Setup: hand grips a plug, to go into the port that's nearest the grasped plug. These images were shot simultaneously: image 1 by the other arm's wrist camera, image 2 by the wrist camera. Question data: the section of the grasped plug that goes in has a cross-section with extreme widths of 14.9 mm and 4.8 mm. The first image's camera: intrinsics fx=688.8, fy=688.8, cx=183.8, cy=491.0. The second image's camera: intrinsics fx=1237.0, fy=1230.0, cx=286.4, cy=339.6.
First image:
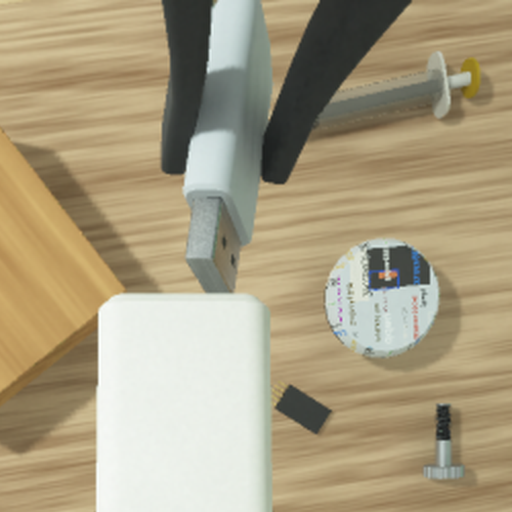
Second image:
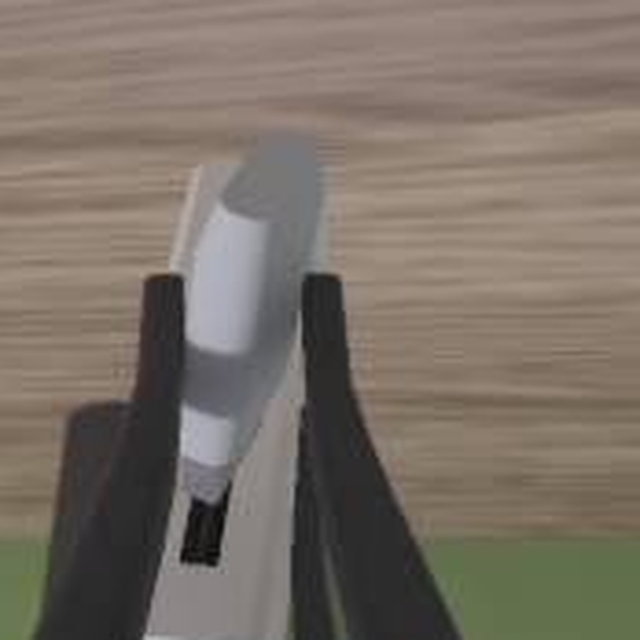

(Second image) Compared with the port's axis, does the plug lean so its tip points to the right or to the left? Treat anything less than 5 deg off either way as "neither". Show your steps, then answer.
Tip at [222, 456]
30 mm back along its center line: [252, 284]
If it were straight, that would be at [213, 278]
The difference has a component of 38.1 px to the right
At about 9.34 px/mm, that's 38.1 / 9.34 = 4.1 mm
Its tail end leans asin(4.1 / 30) = 8° that way, so its tip points to the left
So: left
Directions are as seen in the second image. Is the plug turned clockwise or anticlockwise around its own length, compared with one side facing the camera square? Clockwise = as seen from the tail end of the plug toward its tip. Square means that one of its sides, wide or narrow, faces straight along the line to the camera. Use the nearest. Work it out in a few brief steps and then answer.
Across its tip, its midline runs from [205, 449] to [240, 464]
Square to the camera, that would run from [203, 453] to [241, 460]
So it's rolled about 17° clockwise
So: clockwise
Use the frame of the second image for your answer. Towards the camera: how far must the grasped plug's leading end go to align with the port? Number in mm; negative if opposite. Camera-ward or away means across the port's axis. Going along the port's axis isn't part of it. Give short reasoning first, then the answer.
The second image: tip at [222, 456], port at [207, 516]
The first image: tip at [210, 280], port at [197, 338]
Let g be the gap along the axis, d the offset away from the second image's camera, and s the offset to the right in the second image
s ≈ 2.4 mm
In the second image it looks 7.2 mm out along the axis: 0.6 g + 0.8 d - 0.01 s = 7.2
In the first image it looks 9.3 mm out along the axis: 0.95 g - 0.31 d - 0.07 s = 9.3
Solving: g = 10.4 mm, d = 1.2 mm
So: 1.2
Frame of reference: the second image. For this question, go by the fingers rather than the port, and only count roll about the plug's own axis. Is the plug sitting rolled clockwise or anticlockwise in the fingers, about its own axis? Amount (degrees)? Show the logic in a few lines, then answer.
Across its tip, its midline runs from [205, 449] to [240, 464]
Square in the fingers, that would run from [203, 455] to [241, 458]
So it's rolled about 24° clockwise
So: clockwise, 24 deg
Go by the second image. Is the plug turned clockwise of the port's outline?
Yes.
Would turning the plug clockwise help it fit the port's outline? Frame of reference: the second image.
No.
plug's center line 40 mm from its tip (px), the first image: [242, 51]
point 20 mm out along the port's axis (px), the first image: [197, 218]
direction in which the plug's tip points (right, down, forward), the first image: [-0.14, 0.99, -0.09]
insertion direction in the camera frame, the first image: [0.00, 0.99, -0.10]
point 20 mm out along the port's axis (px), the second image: [200, 414]
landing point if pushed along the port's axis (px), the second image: [225, 507]
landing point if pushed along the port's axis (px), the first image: [210, 342]
